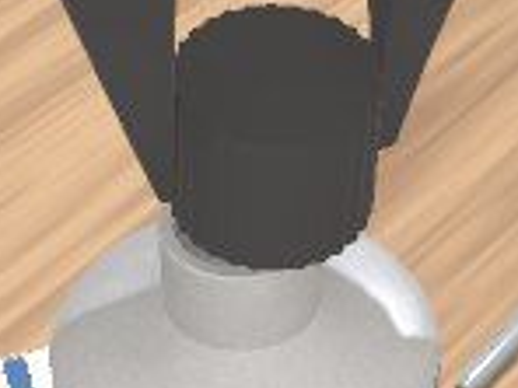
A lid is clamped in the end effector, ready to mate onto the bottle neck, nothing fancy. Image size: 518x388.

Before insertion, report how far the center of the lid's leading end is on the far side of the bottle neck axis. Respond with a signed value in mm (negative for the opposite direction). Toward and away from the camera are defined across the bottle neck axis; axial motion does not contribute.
1.3

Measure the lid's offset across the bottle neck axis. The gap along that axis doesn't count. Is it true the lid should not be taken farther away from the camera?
Yes

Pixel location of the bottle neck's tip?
(240, 220)

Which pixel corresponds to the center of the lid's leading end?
(271, 196)

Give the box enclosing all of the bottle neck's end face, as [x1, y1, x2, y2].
[161, 168, 319, 276]

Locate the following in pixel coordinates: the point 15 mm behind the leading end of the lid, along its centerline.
(274, 129)

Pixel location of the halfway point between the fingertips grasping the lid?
(276, 168)

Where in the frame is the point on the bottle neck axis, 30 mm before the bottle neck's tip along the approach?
(235, 78)

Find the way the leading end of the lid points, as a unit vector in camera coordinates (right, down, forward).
[-0.06, 0.75, 0.65]

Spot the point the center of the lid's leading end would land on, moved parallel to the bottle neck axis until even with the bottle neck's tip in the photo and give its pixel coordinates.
(271, 214)
